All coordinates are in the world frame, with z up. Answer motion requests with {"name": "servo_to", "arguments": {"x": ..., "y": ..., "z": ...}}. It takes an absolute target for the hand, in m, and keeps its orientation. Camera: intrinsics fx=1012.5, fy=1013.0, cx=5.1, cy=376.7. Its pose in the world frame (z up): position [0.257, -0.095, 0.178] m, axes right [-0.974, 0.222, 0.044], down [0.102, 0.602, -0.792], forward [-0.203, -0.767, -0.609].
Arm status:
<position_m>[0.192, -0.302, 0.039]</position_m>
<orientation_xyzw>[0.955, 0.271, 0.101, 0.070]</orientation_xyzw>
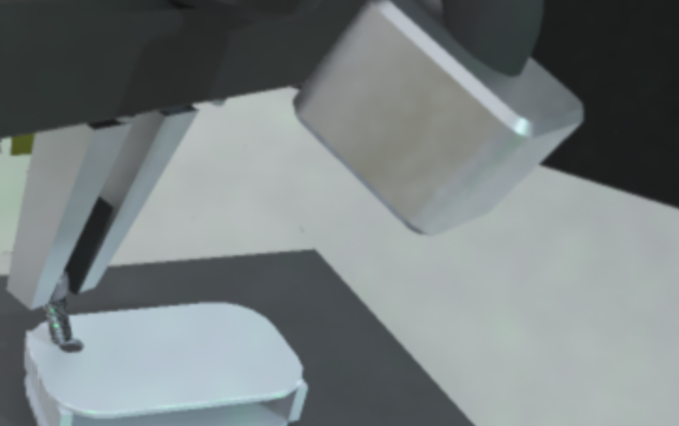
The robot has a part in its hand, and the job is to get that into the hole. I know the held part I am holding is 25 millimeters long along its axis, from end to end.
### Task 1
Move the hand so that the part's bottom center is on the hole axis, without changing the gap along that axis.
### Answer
{"name": "servo_to", "arguments": {"x": 0.190, "y": -0.301, "z": 0.039}}
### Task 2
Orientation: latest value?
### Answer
[0.955, 0.271, 0.101, 0.070]
